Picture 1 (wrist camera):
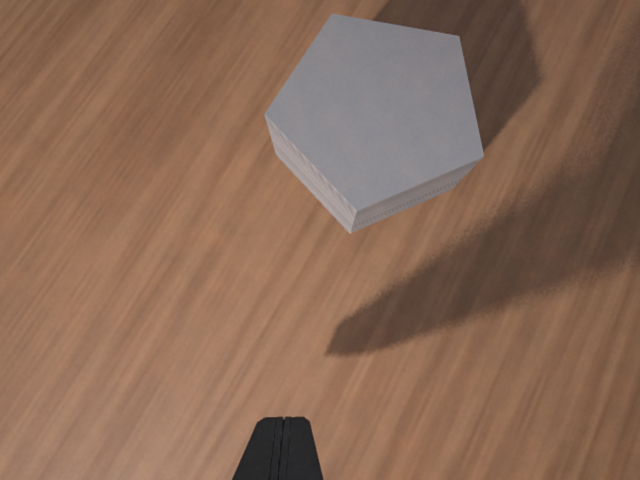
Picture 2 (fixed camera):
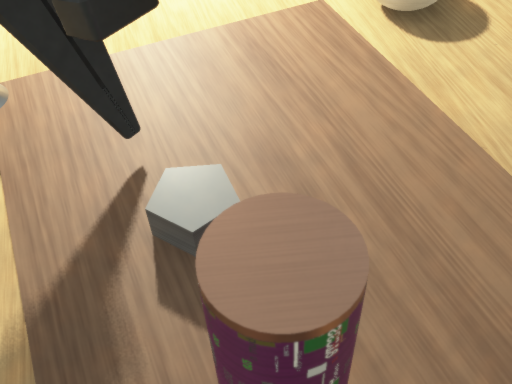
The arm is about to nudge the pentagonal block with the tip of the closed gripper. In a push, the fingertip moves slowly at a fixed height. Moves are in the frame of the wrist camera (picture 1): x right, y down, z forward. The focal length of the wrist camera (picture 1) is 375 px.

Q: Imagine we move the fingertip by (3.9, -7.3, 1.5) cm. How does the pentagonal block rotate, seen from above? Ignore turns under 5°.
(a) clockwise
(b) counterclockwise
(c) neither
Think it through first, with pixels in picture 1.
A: The push goes from (284, 422) to (426, 141).
In picture 1, it goes mostly up.
The center of mass is at (372, 126).
The push's line passes right of the center of mass.
Pushing up, right of the center of mass, turns it counterclockwise.
Answer: b
